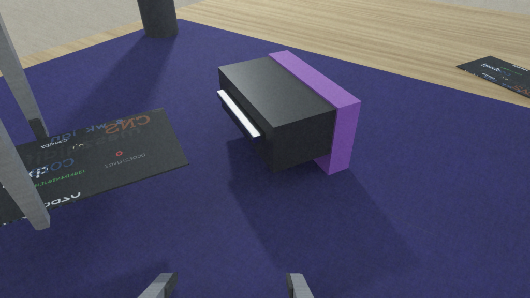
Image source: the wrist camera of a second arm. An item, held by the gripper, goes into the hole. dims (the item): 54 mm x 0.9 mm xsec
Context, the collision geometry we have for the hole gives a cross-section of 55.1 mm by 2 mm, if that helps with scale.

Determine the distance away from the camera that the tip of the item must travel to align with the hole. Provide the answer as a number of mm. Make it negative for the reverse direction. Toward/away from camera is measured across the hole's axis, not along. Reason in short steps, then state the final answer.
Leading end at (174, 132), hole at (233, 115)
Gap along the axis ≈ 38.5 mm
Pushed straight in, it lands at (244, 113)
Its miss has a component of 10.8 px towards the camera
Scale that way ≈ 0.53 px/mm
Offset = 10.8 / 0.53 = 20.4 mm
=> 20.4
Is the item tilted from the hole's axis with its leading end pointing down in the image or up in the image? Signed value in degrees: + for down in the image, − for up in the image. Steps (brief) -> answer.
Leading end at (174, 132)
50 mm back along its center line: (67, 164)
If it were straight, that would be at (65, 162)
The difference has a component of 2.4 px down in the image
At about 2.21 px/mm, that's 2.4 / 2.21 = 1.1 mm
Its tail end leans asin(1.1 / 50) = 1° that way, so its leading end points up in the image
=> -1
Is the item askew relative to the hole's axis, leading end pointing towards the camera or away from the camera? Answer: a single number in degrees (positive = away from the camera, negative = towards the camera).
-2
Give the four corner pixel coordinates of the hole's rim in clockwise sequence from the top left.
(217, 93), (252, 137), (252, 140), (218, 96)
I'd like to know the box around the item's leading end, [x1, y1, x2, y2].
[163, 108, 188, 163]
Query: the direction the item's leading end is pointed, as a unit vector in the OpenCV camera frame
[0.90, -0.30, 0.31]
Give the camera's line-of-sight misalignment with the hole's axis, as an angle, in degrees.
73°
